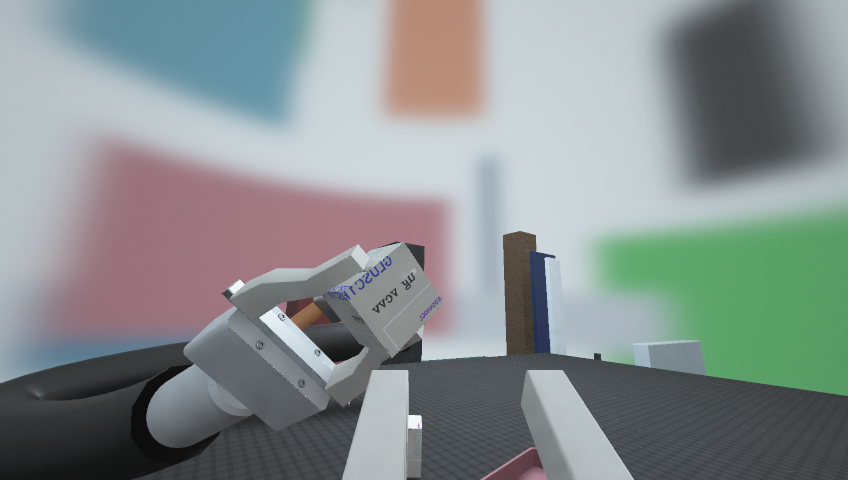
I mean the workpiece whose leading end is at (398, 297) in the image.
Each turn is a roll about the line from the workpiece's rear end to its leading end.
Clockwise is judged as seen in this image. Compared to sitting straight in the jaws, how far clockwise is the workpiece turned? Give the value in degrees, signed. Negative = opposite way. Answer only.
5
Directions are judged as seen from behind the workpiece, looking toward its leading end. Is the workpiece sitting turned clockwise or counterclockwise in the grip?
counterclockwise
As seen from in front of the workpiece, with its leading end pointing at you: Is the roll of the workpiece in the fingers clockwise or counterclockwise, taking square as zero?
clockwise
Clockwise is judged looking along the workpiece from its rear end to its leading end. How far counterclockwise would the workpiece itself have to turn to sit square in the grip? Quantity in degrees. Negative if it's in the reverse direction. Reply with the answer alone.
-5
